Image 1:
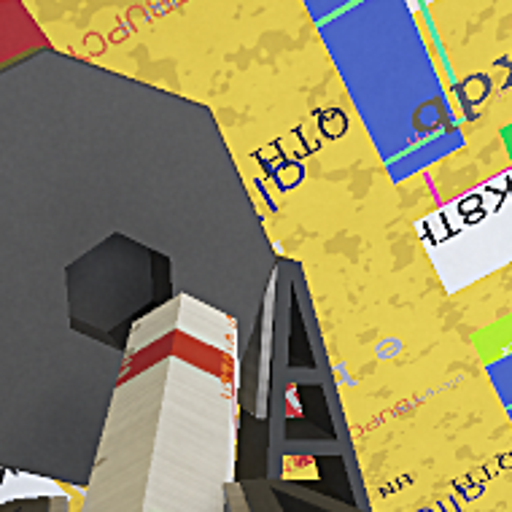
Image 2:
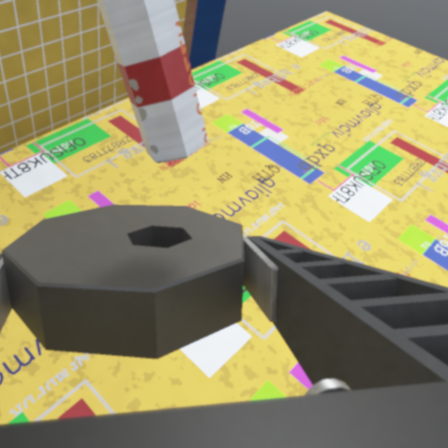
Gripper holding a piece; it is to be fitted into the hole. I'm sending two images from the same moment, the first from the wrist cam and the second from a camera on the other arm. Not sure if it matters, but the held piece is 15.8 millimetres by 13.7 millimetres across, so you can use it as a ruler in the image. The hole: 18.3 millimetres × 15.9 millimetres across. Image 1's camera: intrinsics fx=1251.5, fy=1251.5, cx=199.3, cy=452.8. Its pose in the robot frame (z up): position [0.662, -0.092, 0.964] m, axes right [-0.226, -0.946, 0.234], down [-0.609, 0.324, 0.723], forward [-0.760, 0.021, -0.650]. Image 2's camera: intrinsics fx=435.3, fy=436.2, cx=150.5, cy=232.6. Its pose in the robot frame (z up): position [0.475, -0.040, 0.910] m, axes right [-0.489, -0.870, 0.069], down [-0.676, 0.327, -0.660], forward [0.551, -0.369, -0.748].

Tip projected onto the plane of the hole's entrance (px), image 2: (179, 238)
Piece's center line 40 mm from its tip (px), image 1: (164, 485)

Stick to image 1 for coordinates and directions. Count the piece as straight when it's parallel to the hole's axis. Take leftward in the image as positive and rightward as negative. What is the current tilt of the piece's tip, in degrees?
-17°
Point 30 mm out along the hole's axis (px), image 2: (155, 119)
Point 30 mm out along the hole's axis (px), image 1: (163, 334)
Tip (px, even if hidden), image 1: (186, 346)
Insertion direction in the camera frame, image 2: [0.03, 0.94, 0.34]

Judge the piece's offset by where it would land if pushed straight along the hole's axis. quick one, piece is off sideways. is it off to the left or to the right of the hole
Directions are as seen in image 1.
to the right

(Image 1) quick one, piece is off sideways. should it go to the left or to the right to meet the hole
to the left
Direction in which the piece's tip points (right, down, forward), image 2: [0.29, 0.82, 0.50]
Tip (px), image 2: (177, 150)

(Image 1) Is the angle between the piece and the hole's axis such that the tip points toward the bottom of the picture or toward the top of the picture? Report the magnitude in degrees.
Up, 9°
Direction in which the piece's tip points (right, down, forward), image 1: [0.05, -0.44, 0.90]
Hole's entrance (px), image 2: (159, 236)
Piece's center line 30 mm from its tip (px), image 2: (139, 18)
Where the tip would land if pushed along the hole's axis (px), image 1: (151, 314)

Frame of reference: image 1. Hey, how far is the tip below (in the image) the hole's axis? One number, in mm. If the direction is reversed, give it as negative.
+3

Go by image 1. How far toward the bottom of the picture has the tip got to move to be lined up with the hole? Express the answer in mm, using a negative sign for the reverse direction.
-3
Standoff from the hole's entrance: 23 mm
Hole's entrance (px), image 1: (120, 293)
